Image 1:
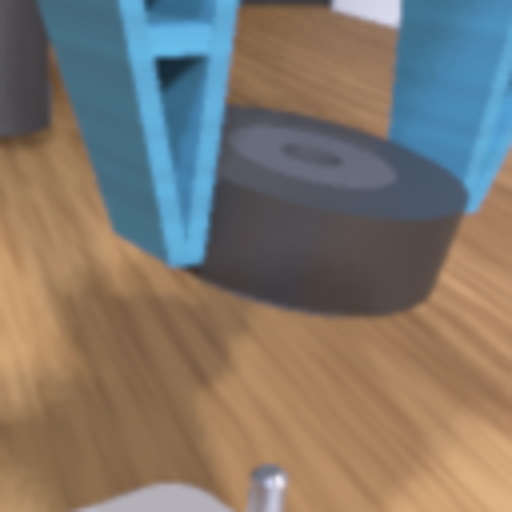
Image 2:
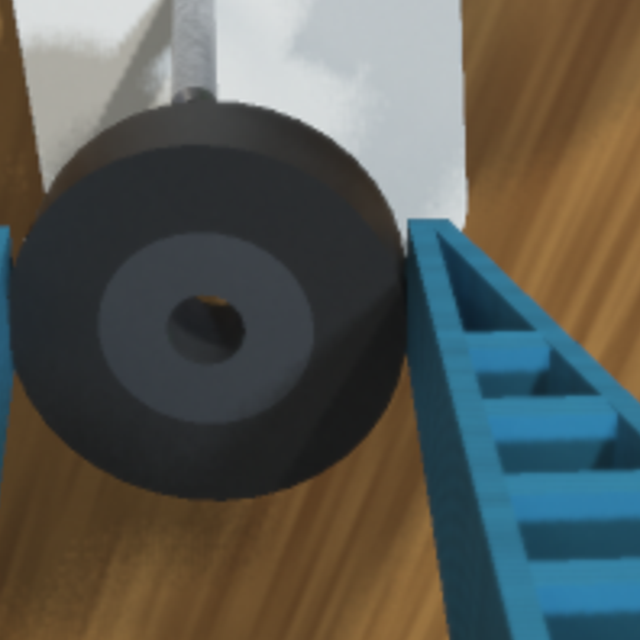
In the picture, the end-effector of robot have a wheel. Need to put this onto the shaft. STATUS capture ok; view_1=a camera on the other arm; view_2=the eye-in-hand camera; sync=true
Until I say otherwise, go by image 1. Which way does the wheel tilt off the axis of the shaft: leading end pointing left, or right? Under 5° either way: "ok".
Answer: left

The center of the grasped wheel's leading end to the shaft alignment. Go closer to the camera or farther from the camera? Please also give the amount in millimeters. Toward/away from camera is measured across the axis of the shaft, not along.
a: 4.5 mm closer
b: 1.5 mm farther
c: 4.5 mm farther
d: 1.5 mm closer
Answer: b

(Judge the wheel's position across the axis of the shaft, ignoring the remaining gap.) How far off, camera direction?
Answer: 1.5 mm too close to the camera.

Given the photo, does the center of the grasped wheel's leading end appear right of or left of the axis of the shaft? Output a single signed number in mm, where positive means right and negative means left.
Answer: -1.6

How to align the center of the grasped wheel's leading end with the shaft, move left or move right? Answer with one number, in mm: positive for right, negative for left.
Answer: 1.6
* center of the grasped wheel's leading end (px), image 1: (283, 250)
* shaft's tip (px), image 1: (270, 470)
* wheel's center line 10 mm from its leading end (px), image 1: (308, 166)
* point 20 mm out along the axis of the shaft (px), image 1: (287, 333)
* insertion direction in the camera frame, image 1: [-0.02, 0.86, 0.52]
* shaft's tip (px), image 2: (194, 111)
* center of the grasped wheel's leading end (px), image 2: (217, 271)
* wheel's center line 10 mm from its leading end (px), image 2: (207, 323)
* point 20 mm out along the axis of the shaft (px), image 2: (194, 210)
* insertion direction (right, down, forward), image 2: [-0.06, -0.47, 0.88]
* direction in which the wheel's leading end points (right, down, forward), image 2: [0.05, -0.35, 0.93]
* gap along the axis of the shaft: 30.9 mm
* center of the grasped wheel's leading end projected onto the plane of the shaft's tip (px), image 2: (214, 110)
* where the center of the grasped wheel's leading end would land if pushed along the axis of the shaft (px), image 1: (257, 474)
